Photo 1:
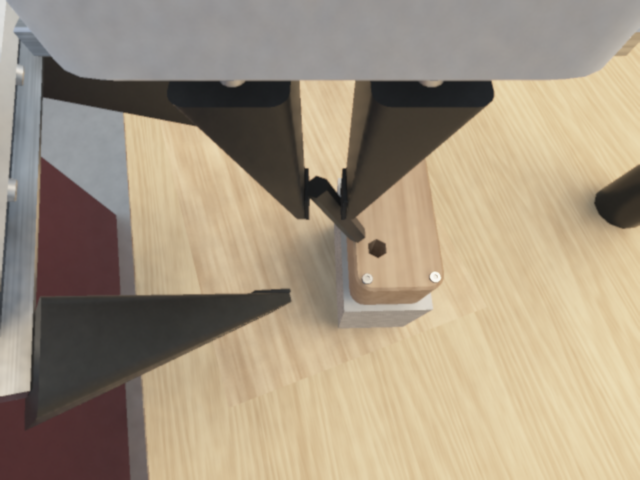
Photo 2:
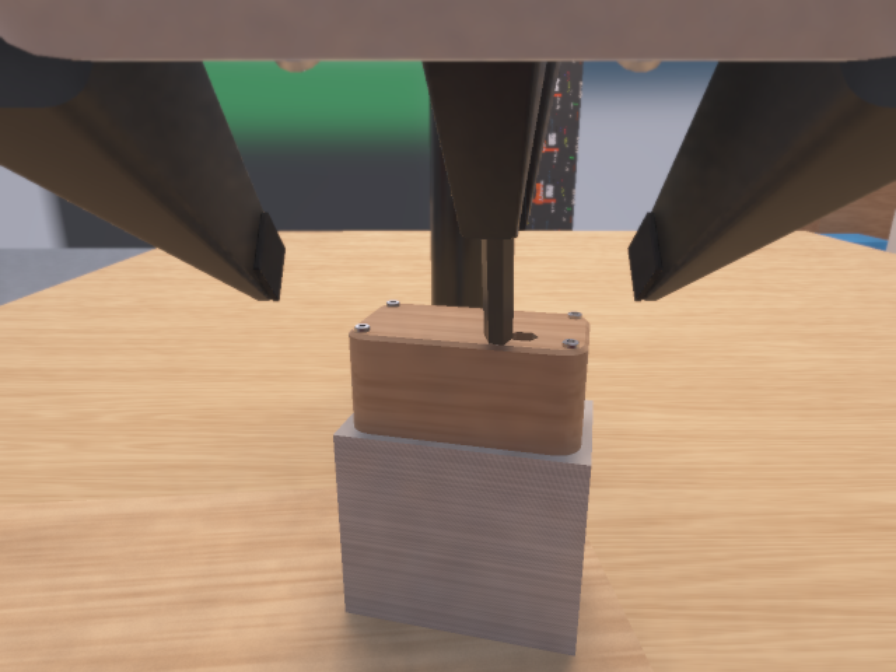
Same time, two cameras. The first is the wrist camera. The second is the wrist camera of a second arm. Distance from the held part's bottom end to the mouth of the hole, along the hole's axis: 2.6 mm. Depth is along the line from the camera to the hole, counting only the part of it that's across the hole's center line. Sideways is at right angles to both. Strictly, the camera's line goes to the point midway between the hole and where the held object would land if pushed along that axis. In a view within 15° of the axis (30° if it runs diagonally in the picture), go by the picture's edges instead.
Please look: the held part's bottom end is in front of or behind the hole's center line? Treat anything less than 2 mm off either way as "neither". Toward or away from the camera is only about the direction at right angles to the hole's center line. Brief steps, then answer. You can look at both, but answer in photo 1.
Photo 1: leading end at (357, 234), hole at (377, 248)
Photo 2: leading end at (498, 336), hole at (523, 336)
Let g be the gap along the axis, d the offset away from photo 1's camera, and s the offset to the right in photo 1
s ≈ -11.3 mm
In photo 1 it looks 2.4 mm out along the axis: 0.37 g + 0.92 d + 0.08 s = 2.4
In photo 2 it looks -0.3 mm out along the axis: 0.95 g + 0.15 d + 0.28 s = -0.3
Solving: g = 2.6 mm, d = 2.5 mm
So: behind
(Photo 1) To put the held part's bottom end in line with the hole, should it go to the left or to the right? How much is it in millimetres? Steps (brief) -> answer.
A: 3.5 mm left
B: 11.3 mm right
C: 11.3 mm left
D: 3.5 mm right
Leading end at (357, 234), hole at (377, 248)
Gap along the axis ≈ 2.6 mm
Pushed straight in, it lands at (356, 236)
Its miss has a component of 23.2 px to the left
Scale that way ≈ 2.06 px/mm
Offset = 23.2 / 2.06 = 11.3 mm
So: B
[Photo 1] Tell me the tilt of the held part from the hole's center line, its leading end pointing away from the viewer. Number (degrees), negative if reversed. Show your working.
Leading end at (357, 234)
50 mm back along its center line: (318, 189)
If it were straight, that would be at (371, 180)
The difference has a component of 20.2 px toward the viewer
At about 2.49 px/mm, that's 20.2 / 2.49 = 8.1 mm
Its rear end leans asin(8.1 / 50) = 9° that way, so its leading end points away from the viewer
So: 9
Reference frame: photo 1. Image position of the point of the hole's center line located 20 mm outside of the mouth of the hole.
(384, 232)
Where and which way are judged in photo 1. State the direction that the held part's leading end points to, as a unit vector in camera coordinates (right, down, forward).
[0.37, 0.30, 0.88]
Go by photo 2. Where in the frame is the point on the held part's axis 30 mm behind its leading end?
(497, 252)
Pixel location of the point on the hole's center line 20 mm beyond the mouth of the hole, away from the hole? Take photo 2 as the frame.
(525, 275)
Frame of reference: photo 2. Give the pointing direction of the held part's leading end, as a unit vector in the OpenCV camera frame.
[0.06, 0.77, 0.64]
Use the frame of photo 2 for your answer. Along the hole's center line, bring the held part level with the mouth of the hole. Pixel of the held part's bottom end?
(498, 344)
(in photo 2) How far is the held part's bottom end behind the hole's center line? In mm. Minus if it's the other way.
-8.6
